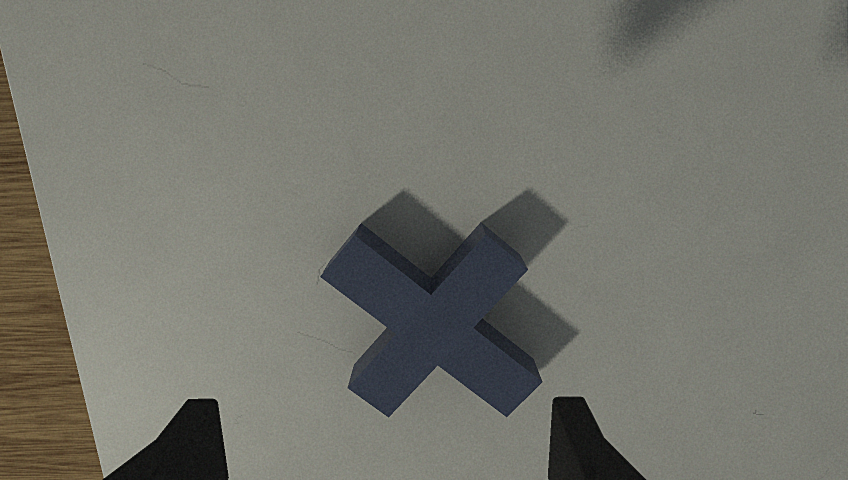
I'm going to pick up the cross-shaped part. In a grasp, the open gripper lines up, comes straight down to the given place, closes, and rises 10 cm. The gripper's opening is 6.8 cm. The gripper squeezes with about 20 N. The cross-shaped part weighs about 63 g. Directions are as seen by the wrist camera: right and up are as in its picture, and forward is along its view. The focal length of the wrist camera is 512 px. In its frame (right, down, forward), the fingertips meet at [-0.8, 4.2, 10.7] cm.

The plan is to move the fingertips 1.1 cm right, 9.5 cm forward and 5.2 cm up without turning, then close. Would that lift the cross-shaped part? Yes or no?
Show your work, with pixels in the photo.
Open fingertips: [344, 214] and [517, 212]
Their height above the table: 1.0 cm
Way in: clear.
The fingers overlap it by 0.9 cm from their tips.
They only catch its edge, so the first finger pushes it aside.
Answer: No
